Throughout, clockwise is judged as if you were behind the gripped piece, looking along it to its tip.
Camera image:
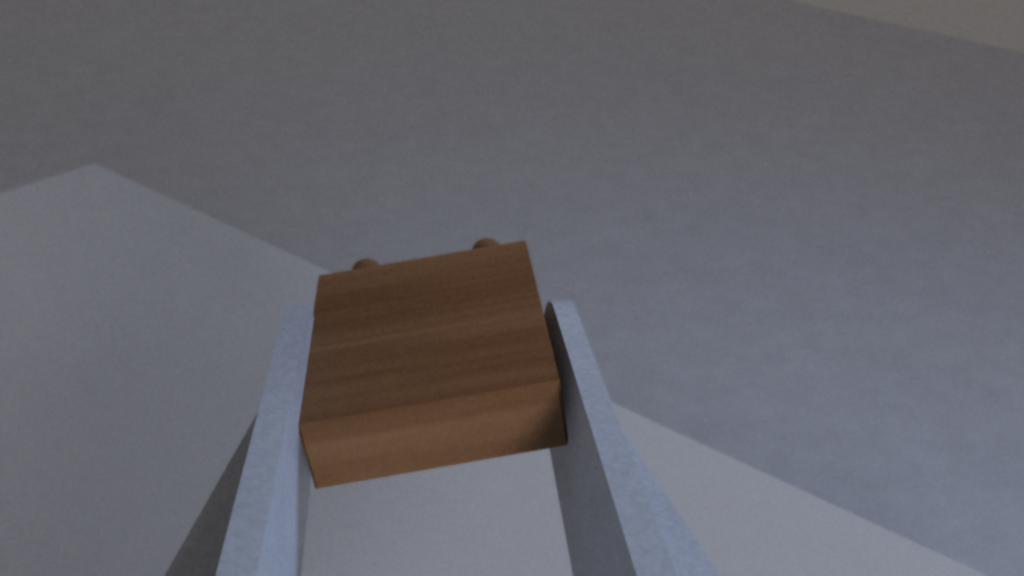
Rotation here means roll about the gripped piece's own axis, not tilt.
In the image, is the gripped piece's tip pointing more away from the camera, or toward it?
Away
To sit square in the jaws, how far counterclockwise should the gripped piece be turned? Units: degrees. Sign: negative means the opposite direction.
-10
